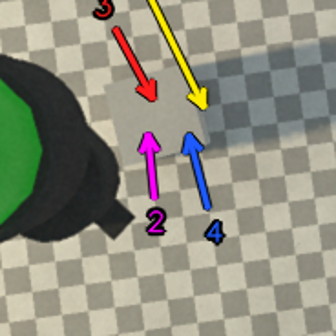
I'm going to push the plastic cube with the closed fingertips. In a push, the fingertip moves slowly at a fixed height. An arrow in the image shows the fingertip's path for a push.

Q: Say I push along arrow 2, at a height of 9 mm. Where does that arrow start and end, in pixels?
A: From (154, 197) to (148, 135)

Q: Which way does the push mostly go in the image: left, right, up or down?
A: up

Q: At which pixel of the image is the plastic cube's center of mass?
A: (158, 114)

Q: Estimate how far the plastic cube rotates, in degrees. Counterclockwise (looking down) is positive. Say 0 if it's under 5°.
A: -25
